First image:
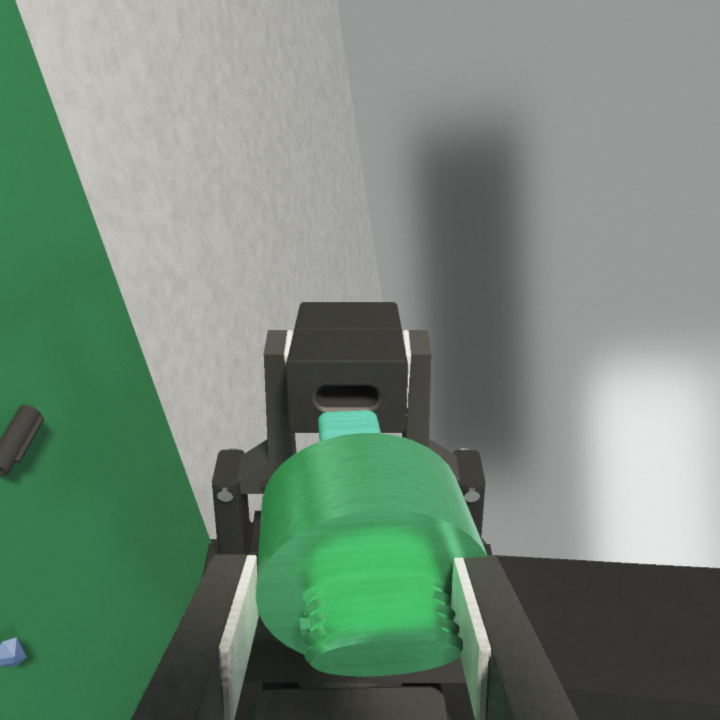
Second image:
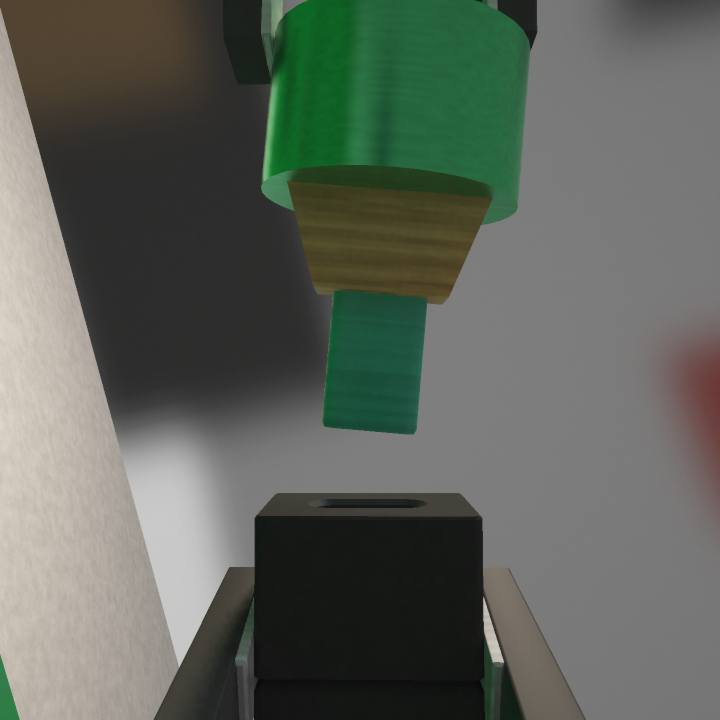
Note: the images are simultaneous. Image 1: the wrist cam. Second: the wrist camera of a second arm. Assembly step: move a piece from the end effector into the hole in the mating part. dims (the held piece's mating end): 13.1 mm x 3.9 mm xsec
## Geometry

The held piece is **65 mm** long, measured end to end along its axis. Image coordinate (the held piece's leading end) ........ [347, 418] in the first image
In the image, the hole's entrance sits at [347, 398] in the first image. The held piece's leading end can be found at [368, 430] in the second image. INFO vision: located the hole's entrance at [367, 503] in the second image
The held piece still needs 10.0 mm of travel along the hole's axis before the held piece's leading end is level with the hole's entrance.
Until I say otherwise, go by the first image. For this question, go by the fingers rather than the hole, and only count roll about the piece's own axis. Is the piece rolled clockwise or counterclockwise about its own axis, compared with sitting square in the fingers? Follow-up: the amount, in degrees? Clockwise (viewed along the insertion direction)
0.0°

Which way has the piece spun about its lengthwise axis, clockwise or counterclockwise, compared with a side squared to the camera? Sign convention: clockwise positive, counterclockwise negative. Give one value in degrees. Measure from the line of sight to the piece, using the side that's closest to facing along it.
7.9

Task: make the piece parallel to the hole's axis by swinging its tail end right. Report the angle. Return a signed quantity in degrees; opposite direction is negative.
-5.2
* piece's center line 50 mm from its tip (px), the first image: [373, 576]
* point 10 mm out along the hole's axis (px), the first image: [346, 418]
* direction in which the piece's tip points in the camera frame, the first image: [-0.09, -0.41, 0.91]
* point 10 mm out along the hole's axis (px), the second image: [367, 430]
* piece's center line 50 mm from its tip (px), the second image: [399, 74]
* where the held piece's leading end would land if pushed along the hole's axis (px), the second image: [369, 503]
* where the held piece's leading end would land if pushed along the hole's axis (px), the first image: [347, 398]

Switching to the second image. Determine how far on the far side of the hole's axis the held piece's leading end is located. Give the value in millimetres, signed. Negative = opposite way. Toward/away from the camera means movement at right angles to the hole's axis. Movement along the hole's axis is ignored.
0
